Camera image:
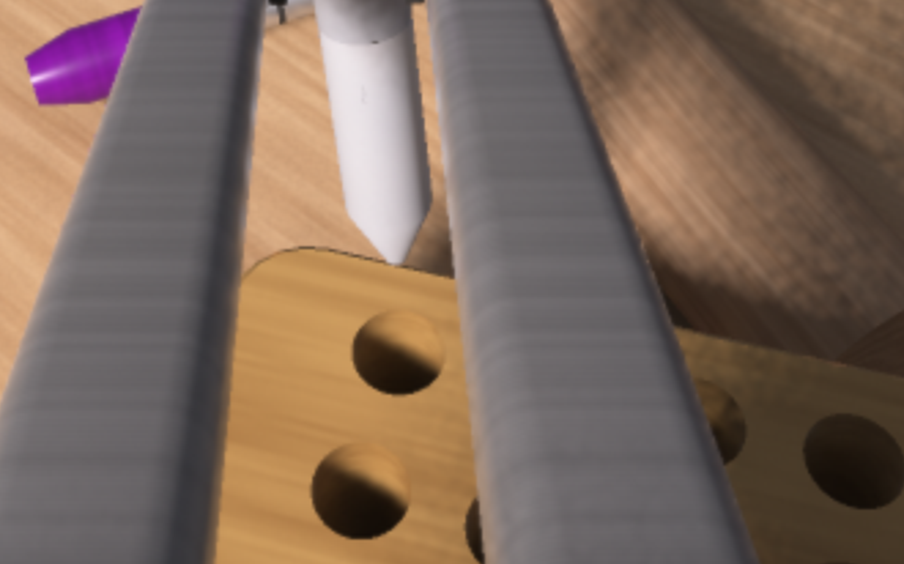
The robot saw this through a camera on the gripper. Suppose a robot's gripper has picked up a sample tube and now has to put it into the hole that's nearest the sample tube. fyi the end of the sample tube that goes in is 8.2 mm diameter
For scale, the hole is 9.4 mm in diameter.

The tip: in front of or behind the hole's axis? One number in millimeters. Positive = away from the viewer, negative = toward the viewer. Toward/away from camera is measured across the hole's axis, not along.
+3.1
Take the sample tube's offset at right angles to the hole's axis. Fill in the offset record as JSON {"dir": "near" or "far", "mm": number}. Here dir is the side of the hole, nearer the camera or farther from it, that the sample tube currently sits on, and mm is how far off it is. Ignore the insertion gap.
{"dir": "far", "mm": 3.1}
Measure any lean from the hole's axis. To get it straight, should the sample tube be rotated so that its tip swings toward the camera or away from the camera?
Away from the camera
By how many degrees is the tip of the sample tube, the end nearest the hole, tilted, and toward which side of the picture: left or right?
5° to the right
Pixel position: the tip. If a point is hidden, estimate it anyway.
(396, 256)
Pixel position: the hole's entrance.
(398, 351)
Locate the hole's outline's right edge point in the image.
(445, 352)
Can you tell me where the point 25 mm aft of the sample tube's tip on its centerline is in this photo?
(369, 52)
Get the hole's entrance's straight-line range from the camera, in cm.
16.5 cm
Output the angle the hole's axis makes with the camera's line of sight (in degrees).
30 degrees
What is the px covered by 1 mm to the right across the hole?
10.1
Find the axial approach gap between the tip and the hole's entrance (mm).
11.9 mm
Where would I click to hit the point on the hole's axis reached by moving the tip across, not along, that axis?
(398, 285)
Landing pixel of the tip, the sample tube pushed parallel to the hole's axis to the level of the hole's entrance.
(396, 323)
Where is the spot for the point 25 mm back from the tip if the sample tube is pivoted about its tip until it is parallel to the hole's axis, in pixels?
(396, 90)
